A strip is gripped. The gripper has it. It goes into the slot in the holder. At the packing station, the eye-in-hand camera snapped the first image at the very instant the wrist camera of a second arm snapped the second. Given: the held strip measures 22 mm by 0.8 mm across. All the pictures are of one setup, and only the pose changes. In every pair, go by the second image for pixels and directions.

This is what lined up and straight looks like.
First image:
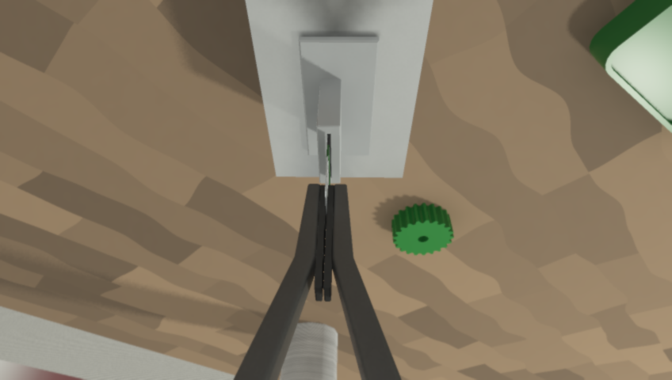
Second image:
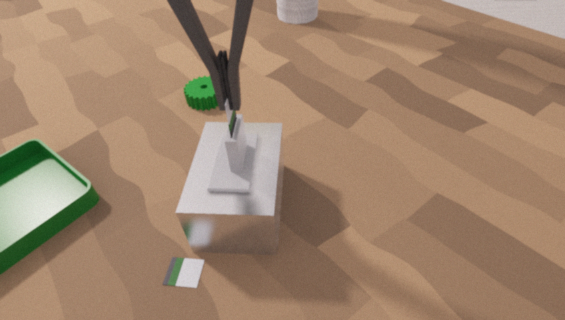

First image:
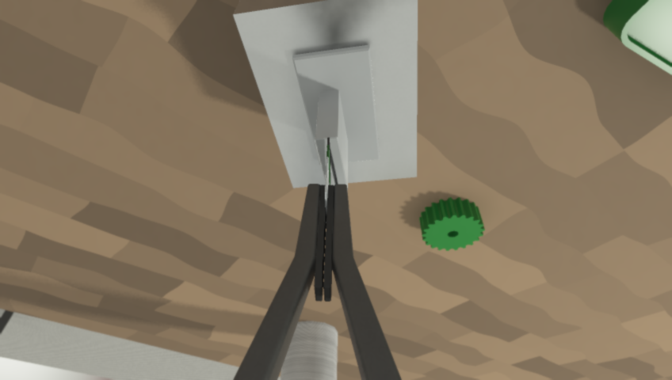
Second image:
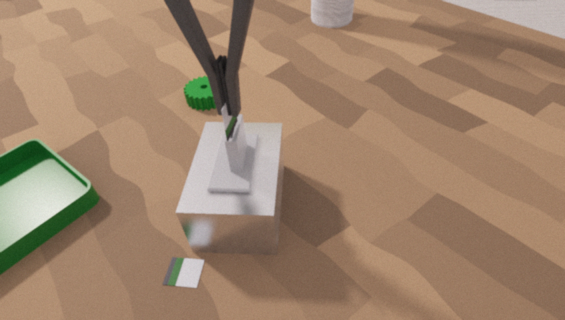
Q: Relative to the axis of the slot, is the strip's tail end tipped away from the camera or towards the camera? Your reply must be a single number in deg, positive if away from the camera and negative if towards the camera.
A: 0
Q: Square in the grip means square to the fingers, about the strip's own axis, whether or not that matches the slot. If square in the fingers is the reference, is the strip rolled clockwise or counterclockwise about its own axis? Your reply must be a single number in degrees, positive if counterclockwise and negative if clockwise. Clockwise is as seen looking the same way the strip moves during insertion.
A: 0
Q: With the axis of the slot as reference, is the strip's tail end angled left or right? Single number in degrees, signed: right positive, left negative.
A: 0
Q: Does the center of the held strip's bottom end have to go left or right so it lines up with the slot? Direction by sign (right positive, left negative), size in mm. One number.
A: 1.3
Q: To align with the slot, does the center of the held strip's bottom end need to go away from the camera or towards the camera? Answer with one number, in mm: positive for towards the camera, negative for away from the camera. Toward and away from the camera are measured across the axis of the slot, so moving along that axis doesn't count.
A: -5.8
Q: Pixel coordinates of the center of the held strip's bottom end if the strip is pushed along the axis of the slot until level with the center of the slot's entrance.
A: [232, 132]

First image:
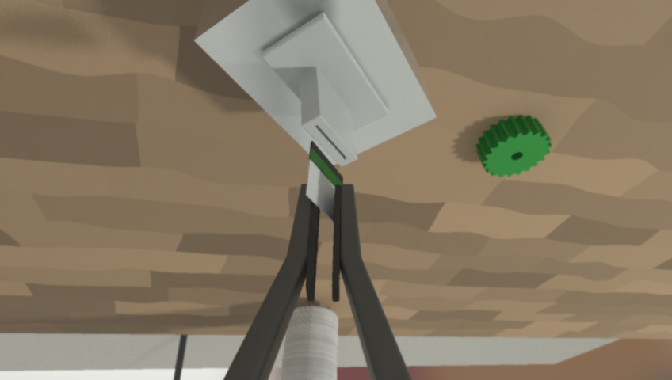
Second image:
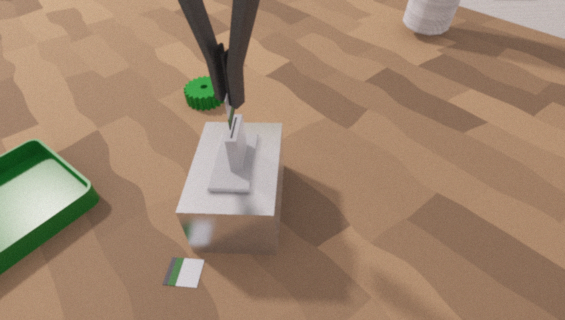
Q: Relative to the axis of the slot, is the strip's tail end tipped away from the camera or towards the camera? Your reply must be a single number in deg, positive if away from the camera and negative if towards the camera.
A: -7
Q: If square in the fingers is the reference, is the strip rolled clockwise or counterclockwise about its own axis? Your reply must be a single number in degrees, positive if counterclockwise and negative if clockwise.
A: 31
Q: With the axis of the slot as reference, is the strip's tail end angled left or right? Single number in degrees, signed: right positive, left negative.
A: 0
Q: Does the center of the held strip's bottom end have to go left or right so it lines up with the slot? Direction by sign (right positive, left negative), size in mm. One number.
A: -0.3
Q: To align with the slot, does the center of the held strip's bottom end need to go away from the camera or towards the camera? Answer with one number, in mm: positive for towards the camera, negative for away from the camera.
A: -2.6
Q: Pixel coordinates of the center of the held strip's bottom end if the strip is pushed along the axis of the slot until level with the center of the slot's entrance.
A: [234, 129]

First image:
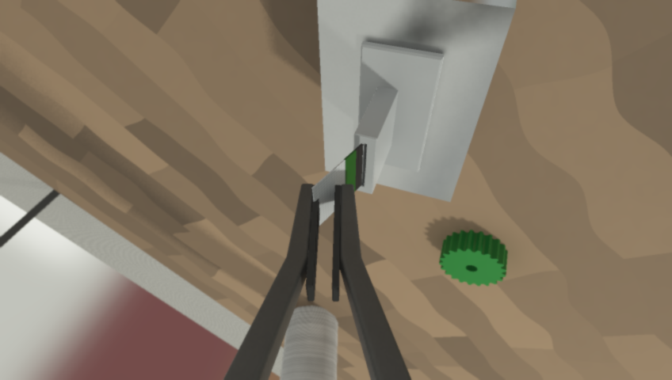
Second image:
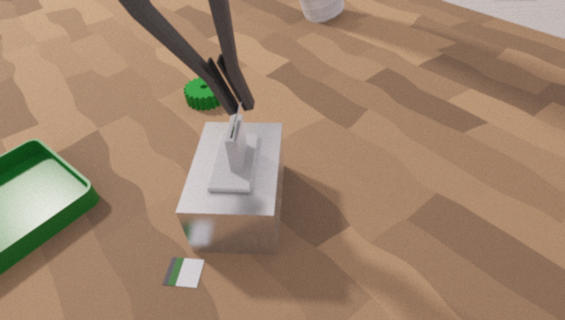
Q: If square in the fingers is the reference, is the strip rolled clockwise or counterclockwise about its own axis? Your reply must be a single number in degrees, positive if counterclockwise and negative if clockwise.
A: 1
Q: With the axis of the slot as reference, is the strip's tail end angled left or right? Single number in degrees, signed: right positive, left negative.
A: 19
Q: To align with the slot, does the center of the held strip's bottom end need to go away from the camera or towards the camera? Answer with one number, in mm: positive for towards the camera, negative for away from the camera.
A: -2.1
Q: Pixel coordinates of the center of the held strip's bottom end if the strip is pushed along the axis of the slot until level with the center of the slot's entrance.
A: [233, 129]

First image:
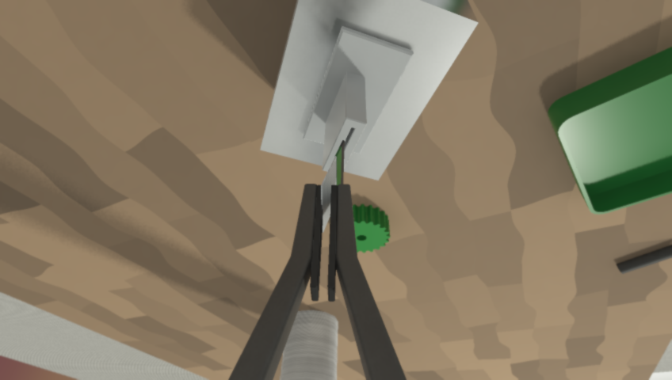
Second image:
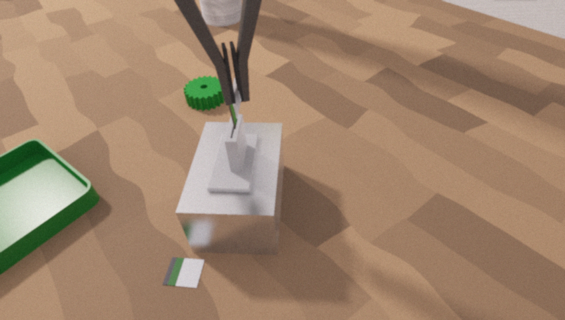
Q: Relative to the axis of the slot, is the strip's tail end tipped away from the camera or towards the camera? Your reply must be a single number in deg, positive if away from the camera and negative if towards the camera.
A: -6
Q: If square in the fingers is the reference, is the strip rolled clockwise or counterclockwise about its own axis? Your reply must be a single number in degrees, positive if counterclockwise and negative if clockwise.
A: -1
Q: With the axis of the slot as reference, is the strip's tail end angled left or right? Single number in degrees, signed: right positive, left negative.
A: 15
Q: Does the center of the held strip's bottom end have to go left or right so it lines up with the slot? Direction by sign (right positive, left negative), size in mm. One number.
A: 0.1
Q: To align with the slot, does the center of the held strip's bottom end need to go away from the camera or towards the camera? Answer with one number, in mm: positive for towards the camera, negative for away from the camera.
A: 0.1
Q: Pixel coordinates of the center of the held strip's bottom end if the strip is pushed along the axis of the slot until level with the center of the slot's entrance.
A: [233, 127]
